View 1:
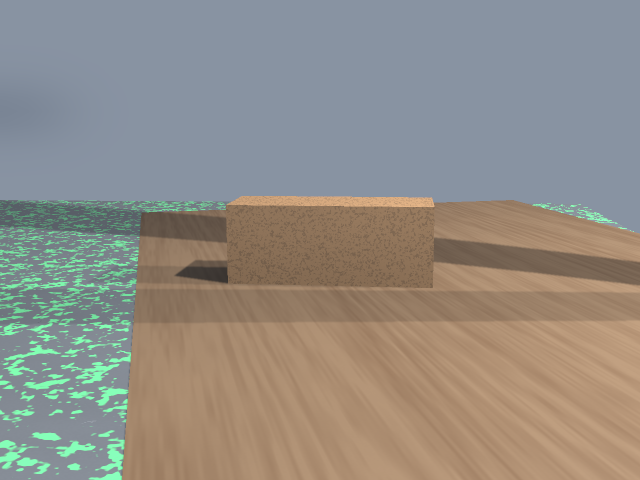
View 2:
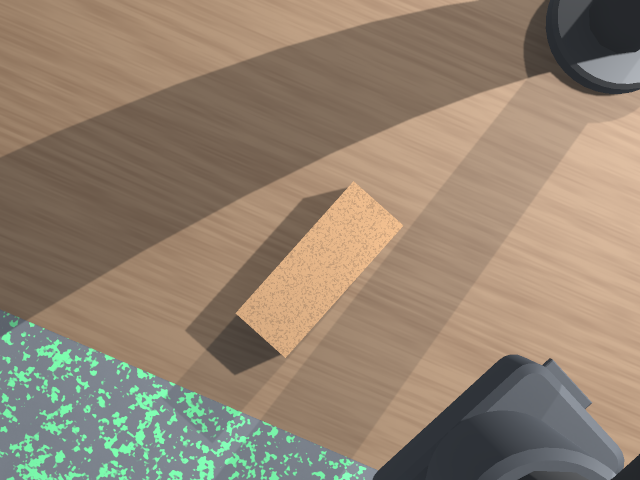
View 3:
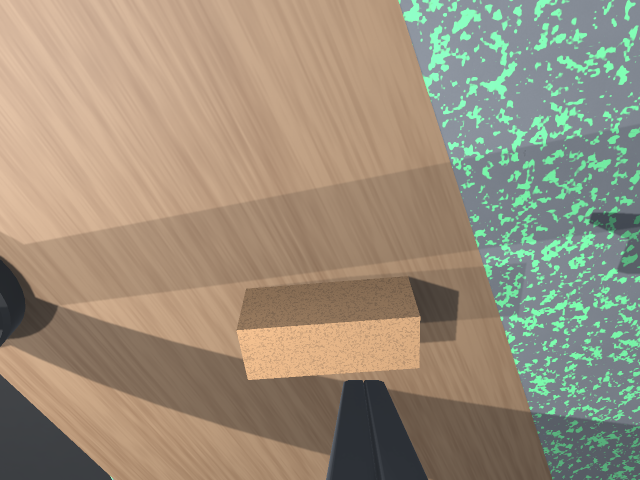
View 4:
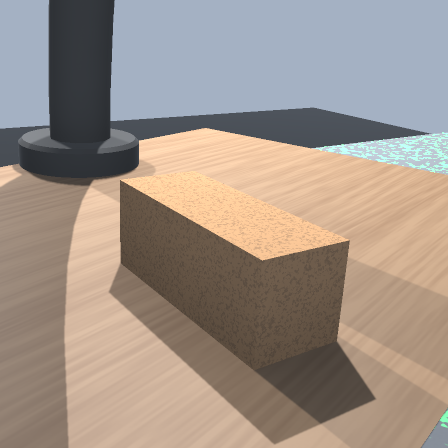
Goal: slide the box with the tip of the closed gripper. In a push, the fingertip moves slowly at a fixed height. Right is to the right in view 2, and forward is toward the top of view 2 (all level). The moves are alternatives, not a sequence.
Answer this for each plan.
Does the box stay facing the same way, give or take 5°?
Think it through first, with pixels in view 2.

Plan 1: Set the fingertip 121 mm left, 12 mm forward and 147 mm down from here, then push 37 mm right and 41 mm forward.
Center of mass: (319, 269)
Path: (231, 373) to (290, 307)
Looking along the push, its line passes 2 mm right of the center of mass.
That leaves almost no lever to turn it.
Answer: Yes

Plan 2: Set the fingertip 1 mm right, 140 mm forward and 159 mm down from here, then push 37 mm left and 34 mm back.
Center of mass: (319, 269)
Path: (424, 169) to (366, 223)
Looking along the push, its line passes 1 mm right of the center of mass.
That leaves almost no lever to turn it.
Answer: Yes

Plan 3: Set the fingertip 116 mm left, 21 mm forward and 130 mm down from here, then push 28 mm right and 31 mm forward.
Center of mass: (319, 269)
Path: (237, 361) to (283, 310)
The line of the push goes through the center of mass.
That leaves almost no lever to turn it.
Answer: Yes

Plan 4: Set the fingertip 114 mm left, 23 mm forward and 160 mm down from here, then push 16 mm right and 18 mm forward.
Center of mass: (319, 269)
Path: (244, 353) to (269, 324)
The line of the push goes through the center of mass.
That leaves almost no lever to turn it.
Answer: Yes
